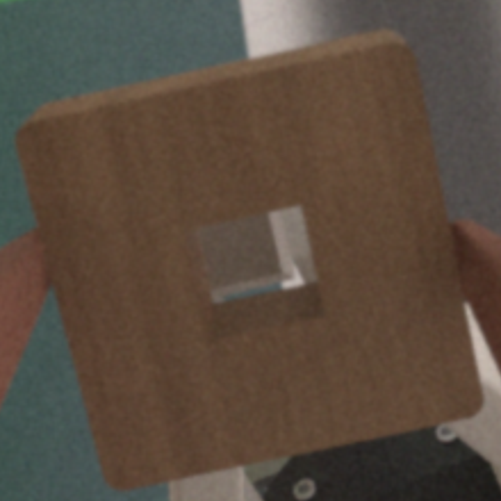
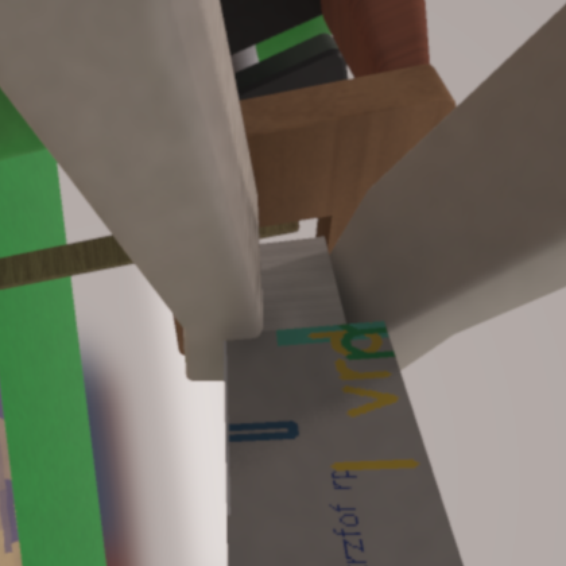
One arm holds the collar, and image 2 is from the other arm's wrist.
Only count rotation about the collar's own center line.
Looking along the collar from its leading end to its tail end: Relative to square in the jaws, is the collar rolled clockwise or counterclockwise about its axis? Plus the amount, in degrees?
clockwise, 12°
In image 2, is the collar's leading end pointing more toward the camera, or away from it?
toward
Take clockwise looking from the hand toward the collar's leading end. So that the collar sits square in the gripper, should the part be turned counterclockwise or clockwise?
clockwise
